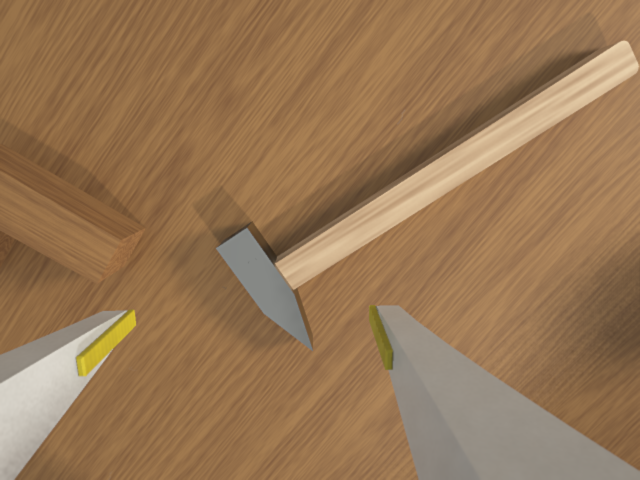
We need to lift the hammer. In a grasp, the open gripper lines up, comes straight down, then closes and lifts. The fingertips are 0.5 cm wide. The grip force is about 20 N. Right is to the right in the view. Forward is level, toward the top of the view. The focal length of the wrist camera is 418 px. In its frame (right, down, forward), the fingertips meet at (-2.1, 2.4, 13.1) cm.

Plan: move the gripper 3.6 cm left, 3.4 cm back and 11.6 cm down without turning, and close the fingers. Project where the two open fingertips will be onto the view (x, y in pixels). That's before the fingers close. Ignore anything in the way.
(159, 293) and (281, 290)

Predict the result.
A finger hits the hammer on the way in.

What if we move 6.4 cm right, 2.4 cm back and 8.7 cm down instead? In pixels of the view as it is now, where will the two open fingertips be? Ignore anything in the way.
(328, 293) and (465, 291)

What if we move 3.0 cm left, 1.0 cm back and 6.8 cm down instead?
(132, 280) and (286, 277)
